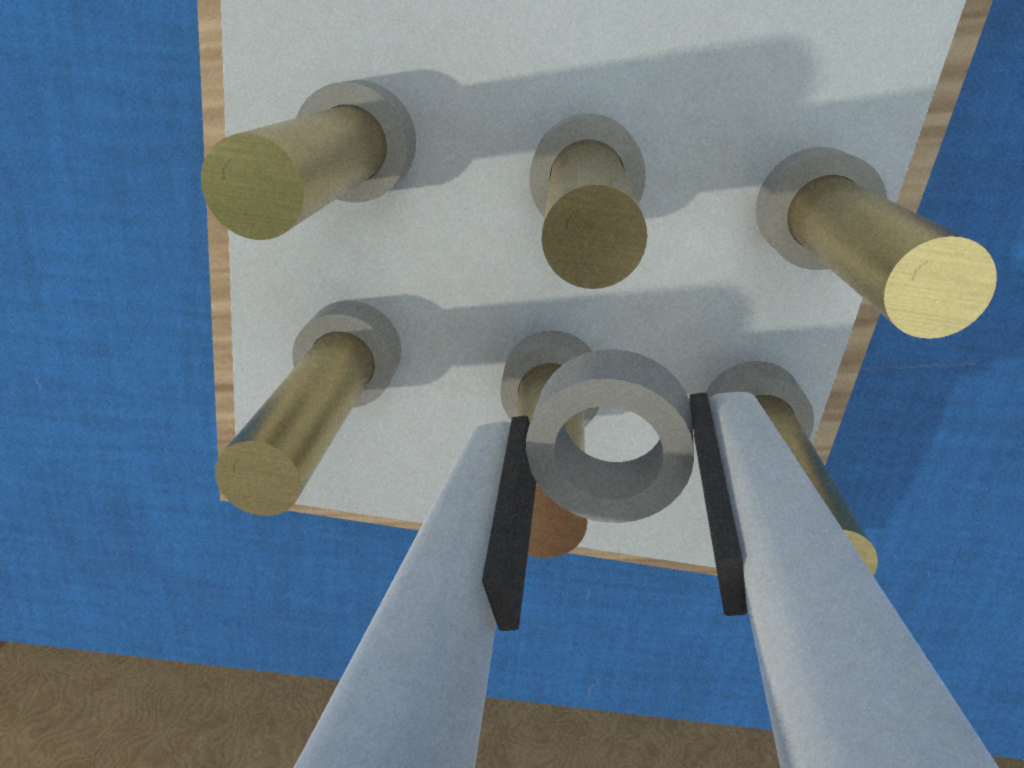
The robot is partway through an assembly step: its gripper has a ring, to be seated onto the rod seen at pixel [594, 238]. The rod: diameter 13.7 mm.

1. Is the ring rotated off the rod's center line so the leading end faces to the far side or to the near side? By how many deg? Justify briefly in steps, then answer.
Leading end at x=613, y=419
10 mm back along its center line: x=607, y=456
If it were straight, that would be at x=617, y=454
The difference has a component of 0.9 px to the far side
At about 6.74 px/mm, that's 0.9 / 6.74 = 0.1 mm
Its back end leans asin(0.1 / 10) = 1° that way, so its leading end points to the near side
Answer: Near side, 1 degree

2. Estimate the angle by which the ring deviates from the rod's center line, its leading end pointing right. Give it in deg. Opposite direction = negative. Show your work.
Leading end at x=613, y=419
10 mm back along its center line: x=607, y=456
If it were straight, that would be at x=617, y=454
The difference has a component of 9.9 px left
At about 7.82 px/mm, that's 9.9 / 7.82 = 1.3 mm
Its back end leans asin(1.3 / 10) = 7° that way, so its leading end points right
Answer: 7

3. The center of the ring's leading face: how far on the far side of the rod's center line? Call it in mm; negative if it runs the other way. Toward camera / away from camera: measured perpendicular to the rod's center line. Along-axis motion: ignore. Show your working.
Leading end at x=613, y=419, rod at x=594, y=238
Gap along the axis ≈ 2.4 mm
Pushed straight on, it lands at x=612, y=411
Its miss has a component of 173.9 px to the far side
Scale that way ≈ 6.85 px/mm
Offset = 173.9 / 6.85 = 25.4 mm
Answer: 25.4

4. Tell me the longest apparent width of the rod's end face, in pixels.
107 px

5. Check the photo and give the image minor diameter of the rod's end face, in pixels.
103 px

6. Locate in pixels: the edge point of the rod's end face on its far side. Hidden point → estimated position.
x=599, y=288

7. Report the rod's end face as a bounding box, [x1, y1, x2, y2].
[541, 184, 647, 288]

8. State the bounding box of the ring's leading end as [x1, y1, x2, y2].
[537, 348, 692, 483]

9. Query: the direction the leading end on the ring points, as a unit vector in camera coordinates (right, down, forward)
[0.19, -0.44, 0.88]
